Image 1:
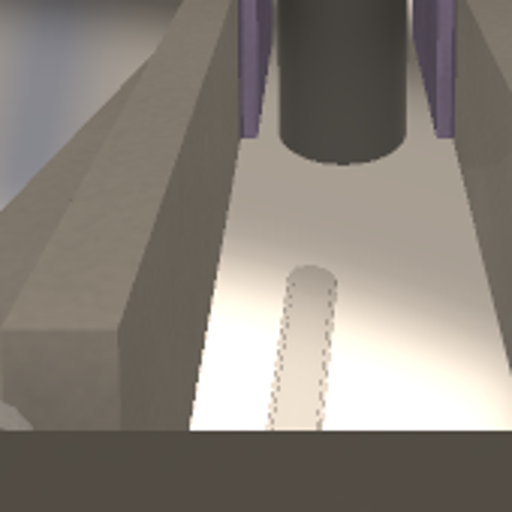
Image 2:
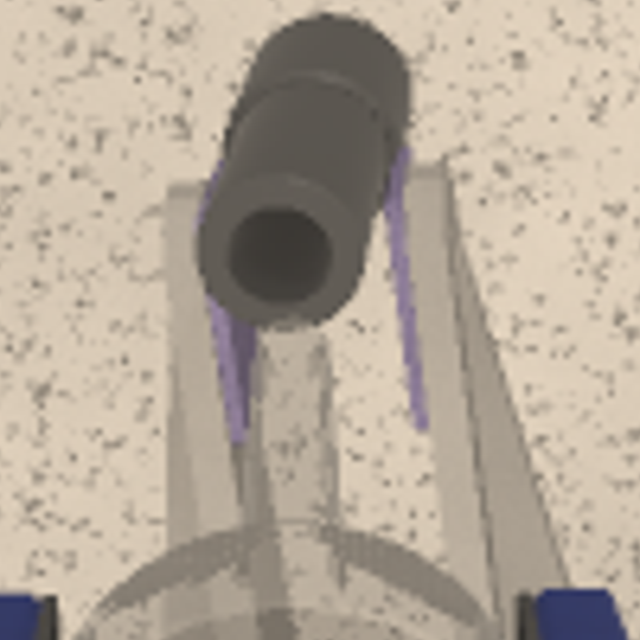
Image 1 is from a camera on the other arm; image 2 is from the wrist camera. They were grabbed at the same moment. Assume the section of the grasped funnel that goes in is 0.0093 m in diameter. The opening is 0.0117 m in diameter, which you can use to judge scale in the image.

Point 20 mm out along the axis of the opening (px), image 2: (254, 337)
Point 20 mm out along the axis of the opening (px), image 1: (341, 257)
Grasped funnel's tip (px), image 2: (293, 351)
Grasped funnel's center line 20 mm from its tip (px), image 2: (291, 451)
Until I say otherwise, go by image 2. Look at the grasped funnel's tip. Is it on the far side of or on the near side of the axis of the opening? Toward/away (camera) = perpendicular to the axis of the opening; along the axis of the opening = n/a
Near side
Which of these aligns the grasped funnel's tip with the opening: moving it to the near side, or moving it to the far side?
Far side
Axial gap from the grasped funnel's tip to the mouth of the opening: 24 mm
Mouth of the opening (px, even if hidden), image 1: (342, 132)
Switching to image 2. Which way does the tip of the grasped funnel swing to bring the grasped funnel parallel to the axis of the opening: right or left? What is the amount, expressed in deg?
7° right
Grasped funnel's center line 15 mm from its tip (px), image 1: (301, 370)
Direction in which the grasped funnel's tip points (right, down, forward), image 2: [-0.08, -0.34, 0.94]
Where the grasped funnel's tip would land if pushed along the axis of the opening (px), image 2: (319, 253)
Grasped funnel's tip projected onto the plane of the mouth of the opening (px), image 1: (312, 132)
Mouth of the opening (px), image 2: (279, 256)
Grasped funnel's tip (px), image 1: (312, 280)
